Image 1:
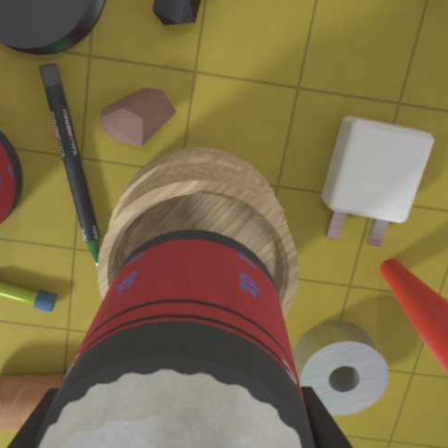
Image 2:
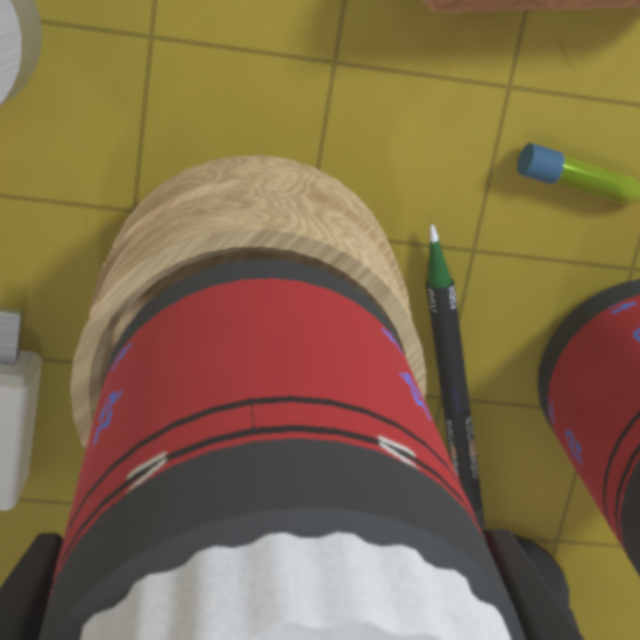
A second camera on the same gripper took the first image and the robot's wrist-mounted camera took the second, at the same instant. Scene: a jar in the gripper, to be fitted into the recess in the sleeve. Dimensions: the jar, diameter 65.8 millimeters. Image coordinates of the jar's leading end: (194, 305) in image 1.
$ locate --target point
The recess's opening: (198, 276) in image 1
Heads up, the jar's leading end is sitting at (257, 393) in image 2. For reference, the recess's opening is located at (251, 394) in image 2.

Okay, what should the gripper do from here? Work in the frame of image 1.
Swing the jar's tail end 3° right, pivoting on its leading end. Move the jar 7 mm closer to the camera. Then slide it straight in.
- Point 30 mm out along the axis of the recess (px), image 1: (198, 320)
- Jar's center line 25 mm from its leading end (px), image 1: (189, 346)
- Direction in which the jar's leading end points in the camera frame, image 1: [0.05, -0.25, 0.97]
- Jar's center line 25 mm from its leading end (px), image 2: (264, 470)
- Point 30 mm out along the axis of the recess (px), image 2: (249, 482)
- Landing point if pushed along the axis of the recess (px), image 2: (257, 368)
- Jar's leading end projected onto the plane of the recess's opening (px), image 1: (194, 291)
